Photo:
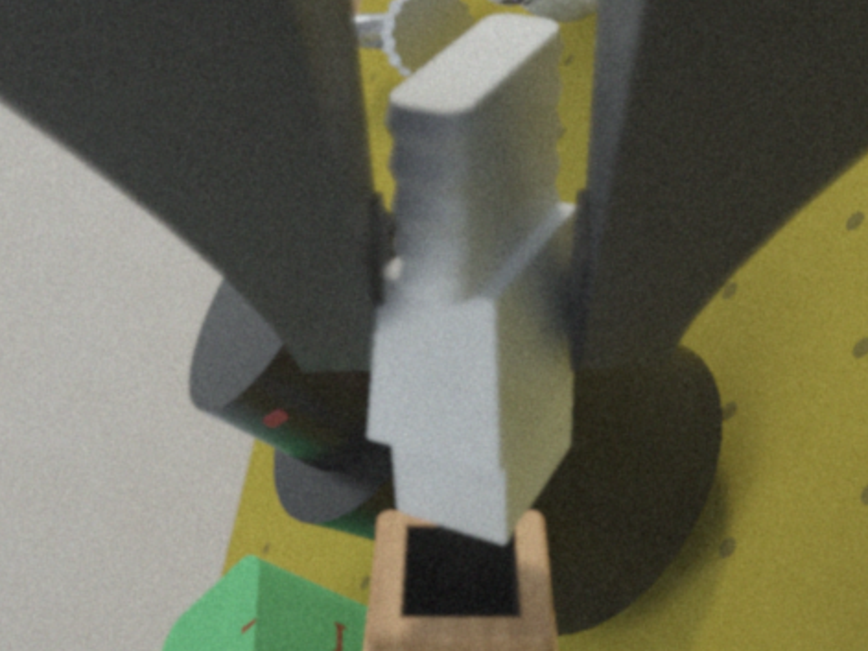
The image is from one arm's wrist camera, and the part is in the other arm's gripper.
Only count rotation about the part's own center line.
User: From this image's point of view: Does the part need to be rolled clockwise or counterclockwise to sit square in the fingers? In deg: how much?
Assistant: Counterclockwise, 25°
